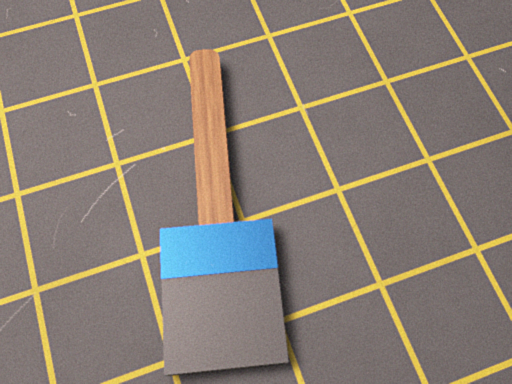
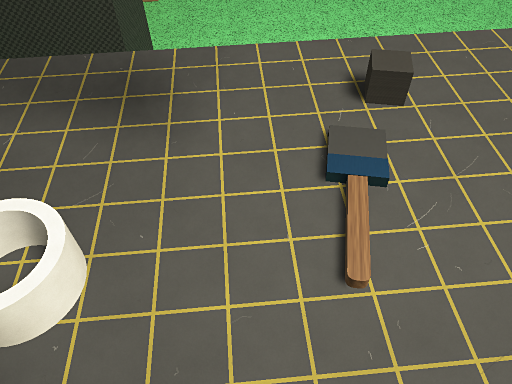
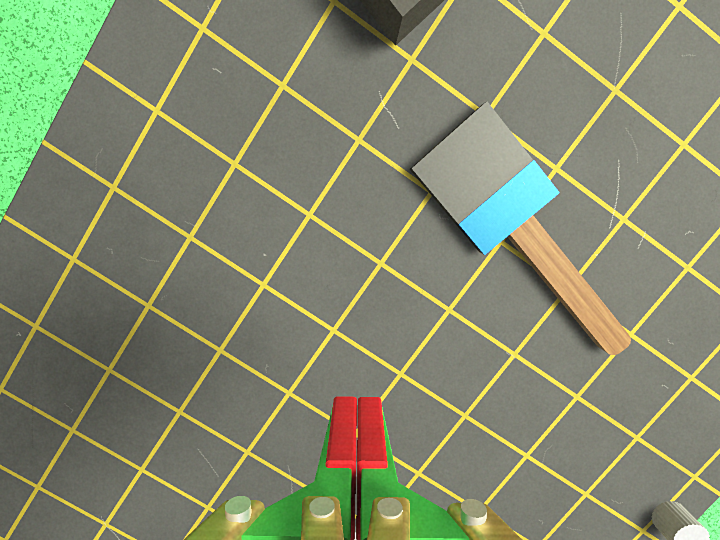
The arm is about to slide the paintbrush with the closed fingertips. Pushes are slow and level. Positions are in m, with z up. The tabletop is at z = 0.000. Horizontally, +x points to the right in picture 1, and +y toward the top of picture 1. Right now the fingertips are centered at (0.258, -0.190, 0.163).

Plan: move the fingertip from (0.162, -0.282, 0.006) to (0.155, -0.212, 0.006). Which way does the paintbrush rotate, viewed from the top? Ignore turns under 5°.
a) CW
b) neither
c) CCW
b

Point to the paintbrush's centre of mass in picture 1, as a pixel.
(217, 232)
